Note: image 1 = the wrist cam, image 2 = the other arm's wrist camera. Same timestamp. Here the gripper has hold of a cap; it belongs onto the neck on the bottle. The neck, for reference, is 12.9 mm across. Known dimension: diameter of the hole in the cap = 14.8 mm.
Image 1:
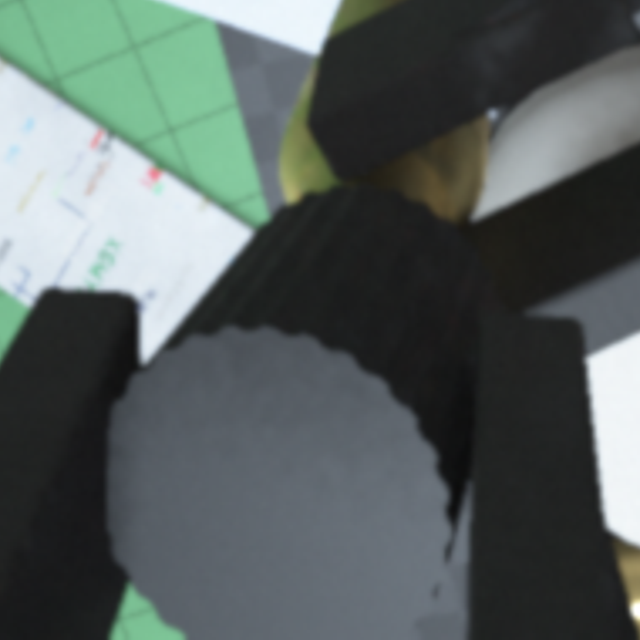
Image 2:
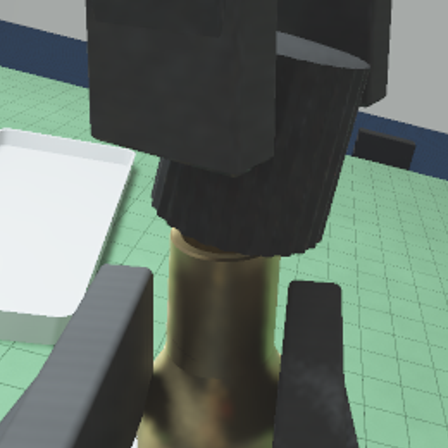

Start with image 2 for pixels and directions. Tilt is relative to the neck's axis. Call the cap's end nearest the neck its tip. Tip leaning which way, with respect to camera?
Toward the camera.
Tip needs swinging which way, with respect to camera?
Away from the camera.
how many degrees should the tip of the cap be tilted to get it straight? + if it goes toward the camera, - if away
-2°
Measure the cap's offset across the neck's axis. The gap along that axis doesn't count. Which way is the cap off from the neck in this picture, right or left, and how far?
Right, 1 mm
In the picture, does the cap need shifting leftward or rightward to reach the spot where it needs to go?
It needs shifting leftward.
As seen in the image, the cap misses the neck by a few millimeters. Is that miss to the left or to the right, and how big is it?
To the right, 1 mm
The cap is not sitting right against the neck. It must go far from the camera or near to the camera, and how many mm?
Far from the camera, by 3 mm.
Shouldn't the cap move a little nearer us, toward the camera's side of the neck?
No
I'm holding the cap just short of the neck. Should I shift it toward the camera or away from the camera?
I should shift it away from the camera.
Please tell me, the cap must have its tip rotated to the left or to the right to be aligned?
To the right.
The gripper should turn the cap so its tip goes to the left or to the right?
So the tip goes to the right.
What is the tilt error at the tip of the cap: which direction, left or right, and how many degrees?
Left, 11°
